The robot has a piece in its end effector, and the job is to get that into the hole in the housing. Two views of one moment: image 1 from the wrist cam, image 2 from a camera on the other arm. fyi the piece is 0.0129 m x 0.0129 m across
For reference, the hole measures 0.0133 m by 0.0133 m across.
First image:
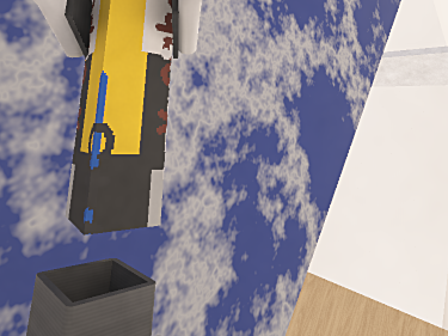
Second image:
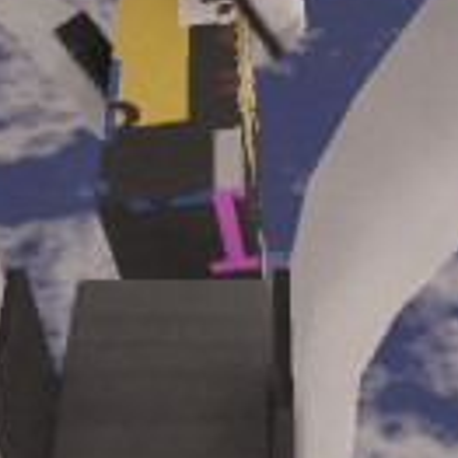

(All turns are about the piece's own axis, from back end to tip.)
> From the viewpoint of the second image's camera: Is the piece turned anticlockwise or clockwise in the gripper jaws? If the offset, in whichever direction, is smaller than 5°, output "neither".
Clockwise
